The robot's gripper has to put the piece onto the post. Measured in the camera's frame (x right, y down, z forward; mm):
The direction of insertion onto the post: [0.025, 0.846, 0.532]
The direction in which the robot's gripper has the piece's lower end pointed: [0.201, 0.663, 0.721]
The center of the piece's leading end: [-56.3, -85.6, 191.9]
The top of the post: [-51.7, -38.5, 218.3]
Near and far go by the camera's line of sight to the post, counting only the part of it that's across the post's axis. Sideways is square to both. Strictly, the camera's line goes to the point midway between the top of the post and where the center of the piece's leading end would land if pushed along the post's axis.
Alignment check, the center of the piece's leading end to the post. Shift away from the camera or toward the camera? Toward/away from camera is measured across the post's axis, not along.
toward

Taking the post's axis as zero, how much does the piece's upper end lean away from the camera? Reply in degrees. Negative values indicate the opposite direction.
-12.0

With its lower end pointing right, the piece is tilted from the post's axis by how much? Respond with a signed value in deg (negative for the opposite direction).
13.8

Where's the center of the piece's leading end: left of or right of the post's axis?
left
